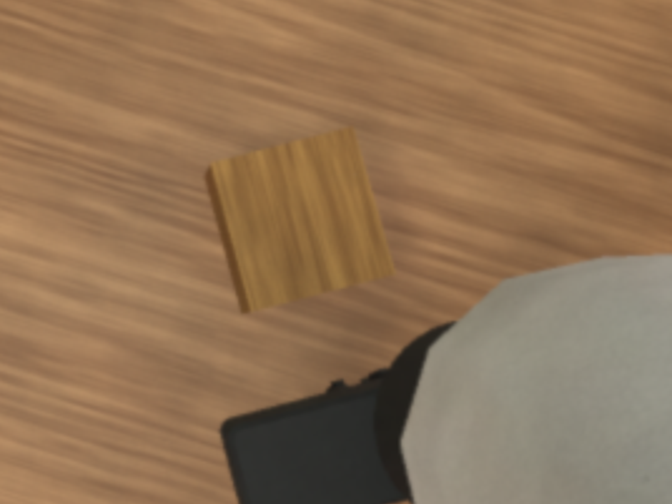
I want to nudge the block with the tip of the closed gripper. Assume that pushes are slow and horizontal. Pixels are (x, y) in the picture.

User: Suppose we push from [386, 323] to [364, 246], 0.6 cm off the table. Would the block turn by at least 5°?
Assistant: Yes
